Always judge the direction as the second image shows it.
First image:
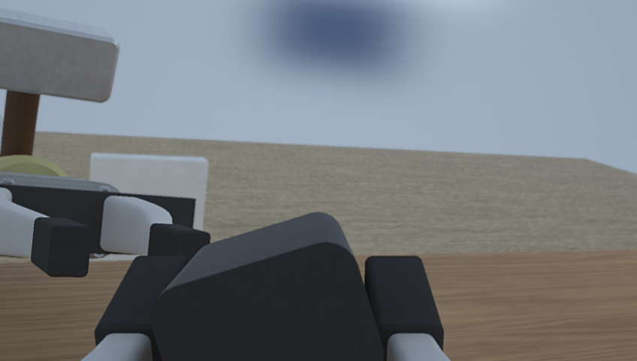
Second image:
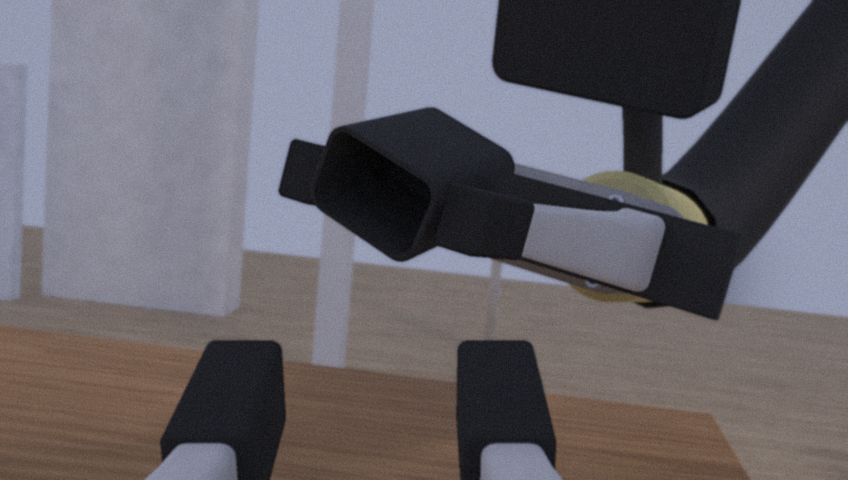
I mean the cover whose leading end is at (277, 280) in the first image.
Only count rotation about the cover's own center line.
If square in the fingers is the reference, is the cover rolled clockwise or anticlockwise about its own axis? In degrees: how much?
17° clockwise
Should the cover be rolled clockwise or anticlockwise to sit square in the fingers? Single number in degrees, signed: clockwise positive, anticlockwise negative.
-17
